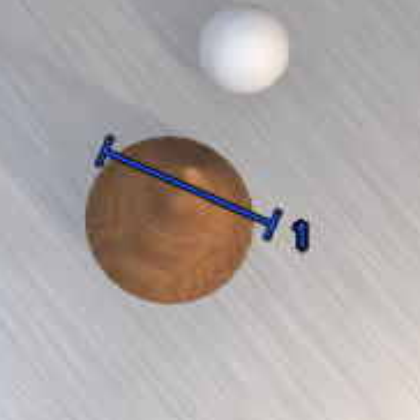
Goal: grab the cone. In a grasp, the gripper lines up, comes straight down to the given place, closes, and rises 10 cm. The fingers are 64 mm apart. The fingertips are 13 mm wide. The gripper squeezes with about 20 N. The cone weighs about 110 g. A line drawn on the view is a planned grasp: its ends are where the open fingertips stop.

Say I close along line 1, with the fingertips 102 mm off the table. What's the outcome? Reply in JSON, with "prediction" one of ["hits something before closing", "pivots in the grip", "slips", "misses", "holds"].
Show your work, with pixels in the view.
Open fingertips: (104, 151) and (272, 224)
Way in: clear.
The fingers overlap it by 16 mm from their tips.
Width at the pads: 14 mm
Once gripped, the pads press on it about 15° from head-on.
Weight: about 110 g
Center of mass: (174, 209), 1 mm horizontally from the middle of where it's gripped
The pads can hold that.
Answer: {"prediction": "holds"}
